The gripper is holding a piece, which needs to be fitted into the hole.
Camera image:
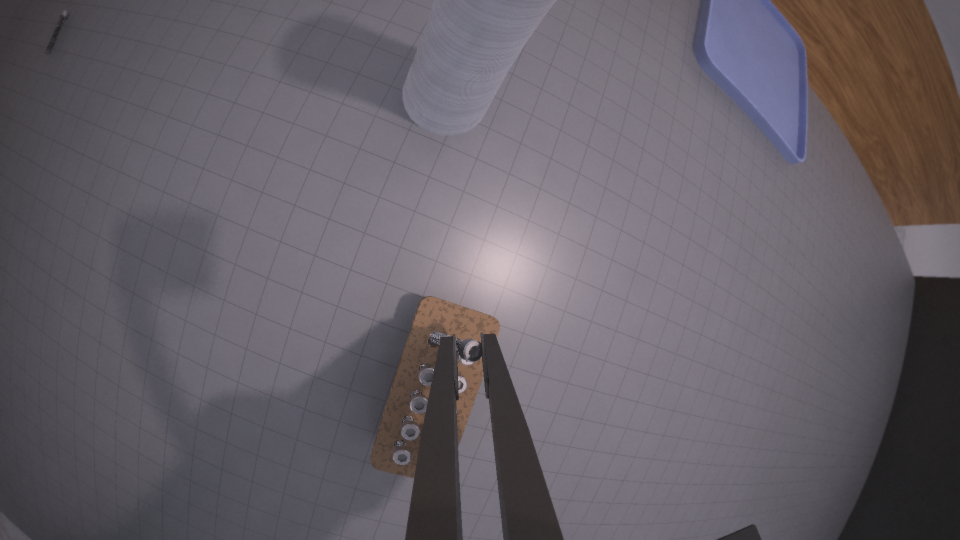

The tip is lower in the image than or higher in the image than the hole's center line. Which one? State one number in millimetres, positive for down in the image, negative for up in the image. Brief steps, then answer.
Tip at (435, 336), hole at (434, 341)
Gap along the axis ≈ 5.2 mm
Pushed straight in, it lands at (433, 334)
Its miss has a component of 7.0 px up in the image
Scale that way ≈ 2.29 px/mm
Offset = 7.0 / 2.29 = 3.1 mm
Answer: -3.1
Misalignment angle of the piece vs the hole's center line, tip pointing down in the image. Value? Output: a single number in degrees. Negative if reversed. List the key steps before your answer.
Tip at (435, 336)
30 mm back along its center line: (471, 350)
If it were straight, that would be at (448, 353)
The difference has a component of 1.2 px up in the image
At about 2.84 px/mm, that's 1.2 / 2.84 = 0.4 mm
Its rear end leans asin(0.4 / 30) = 1° that way, so its tip points down in the image
Answer: 1
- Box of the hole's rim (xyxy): [427, 335, 440, 347]
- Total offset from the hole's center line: 3.1 mm
